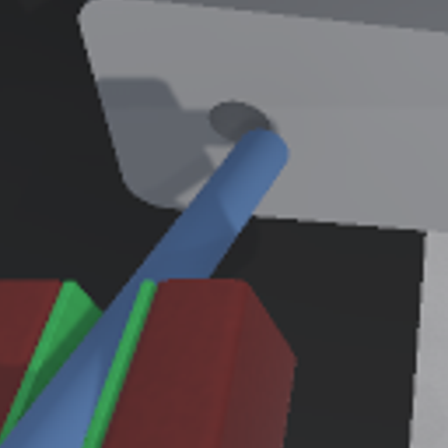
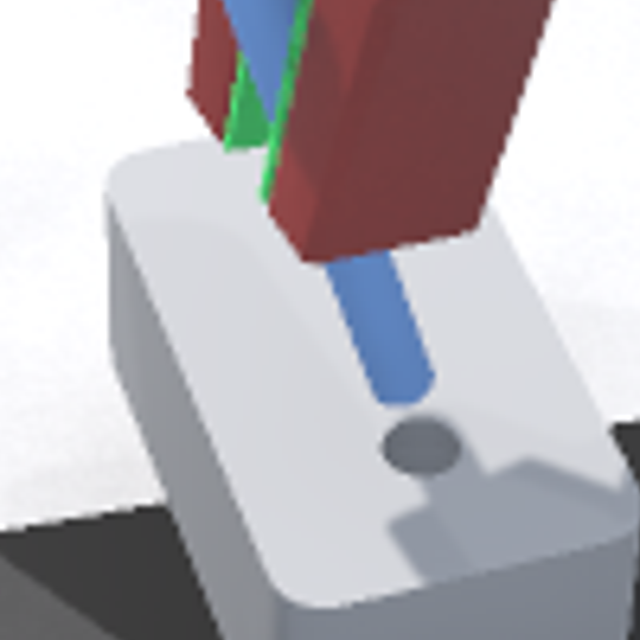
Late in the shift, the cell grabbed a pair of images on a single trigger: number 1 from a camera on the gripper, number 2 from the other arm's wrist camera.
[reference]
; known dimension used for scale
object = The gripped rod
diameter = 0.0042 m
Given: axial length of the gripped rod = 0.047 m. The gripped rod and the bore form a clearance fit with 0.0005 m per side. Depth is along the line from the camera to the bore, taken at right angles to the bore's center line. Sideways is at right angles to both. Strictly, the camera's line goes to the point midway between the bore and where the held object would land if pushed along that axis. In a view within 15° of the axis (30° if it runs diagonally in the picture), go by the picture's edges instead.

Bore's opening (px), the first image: x=239, y=123
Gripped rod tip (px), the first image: x=263, y=151
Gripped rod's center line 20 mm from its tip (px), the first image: x=157, y=296
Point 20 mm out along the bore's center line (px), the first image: x=151, y=316
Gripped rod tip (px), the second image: x=402, y=380
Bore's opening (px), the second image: x=421, y=447
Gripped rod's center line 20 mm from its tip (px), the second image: x=330, y=186
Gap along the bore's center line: 3.3 mm
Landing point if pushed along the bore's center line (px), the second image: x=400, y=416
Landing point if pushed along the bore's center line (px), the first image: x=275, y=123
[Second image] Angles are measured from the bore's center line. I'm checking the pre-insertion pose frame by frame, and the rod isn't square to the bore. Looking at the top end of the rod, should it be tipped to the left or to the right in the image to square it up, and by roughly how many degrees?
To the right, about 14°
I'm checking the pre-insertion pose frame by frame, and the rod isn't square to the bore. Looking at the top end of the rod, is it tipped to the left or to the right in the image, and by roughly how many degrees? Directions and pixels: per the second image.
To the left, about 14°
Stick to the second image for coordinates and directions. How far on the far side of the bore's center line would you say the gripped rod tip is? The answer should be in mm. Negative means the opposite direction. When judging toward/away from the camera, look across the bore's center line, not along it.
2.6
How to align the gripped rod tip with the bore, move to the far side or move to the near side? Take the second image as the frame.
Near side
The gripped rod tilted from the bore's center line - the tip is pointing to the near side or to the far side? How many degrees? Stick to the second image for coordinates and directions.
8 degrees to the far side
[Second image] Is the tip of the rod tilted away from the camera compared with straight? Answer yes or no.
yes
